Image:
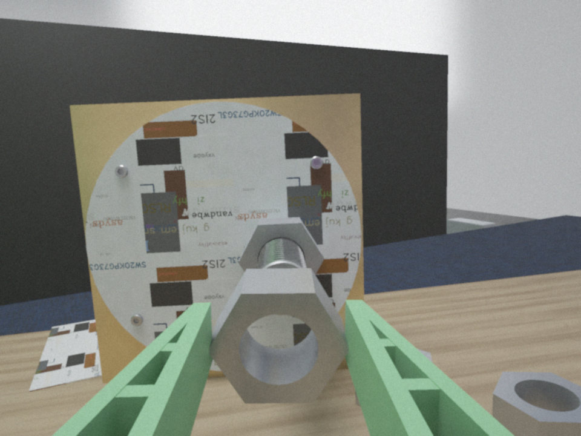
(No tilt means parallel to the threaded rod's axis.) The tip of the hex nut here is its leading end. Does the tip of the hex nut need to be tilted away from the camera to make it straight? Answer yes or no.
yes
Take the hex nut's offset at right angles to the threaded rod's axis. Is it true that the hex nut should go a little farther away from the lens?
No
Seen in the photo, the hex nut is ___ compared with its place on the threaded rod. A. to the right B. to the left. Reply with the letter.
B
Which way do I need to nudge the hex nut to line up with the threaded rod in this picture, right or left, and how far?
Right, 1 mm
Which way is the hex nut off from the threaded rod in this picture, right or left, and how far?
Left, 1 mm
